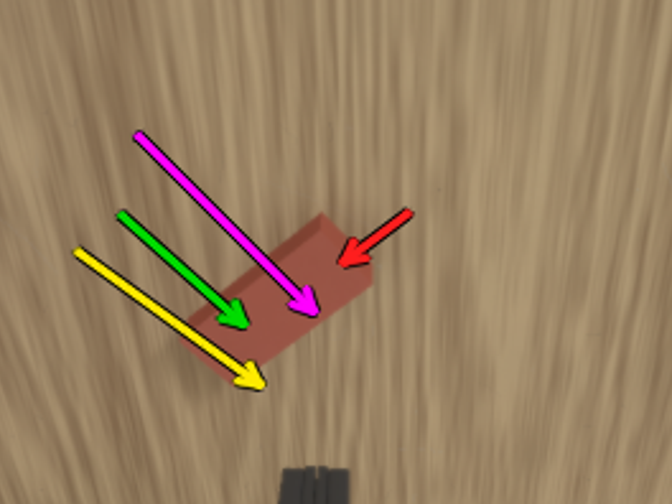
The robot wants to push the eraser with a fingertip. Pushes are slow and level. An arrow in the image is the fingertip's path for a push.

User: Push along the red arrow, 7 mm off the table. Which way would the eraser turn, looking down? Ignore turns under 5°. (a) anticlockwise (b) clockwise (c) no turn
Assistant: c
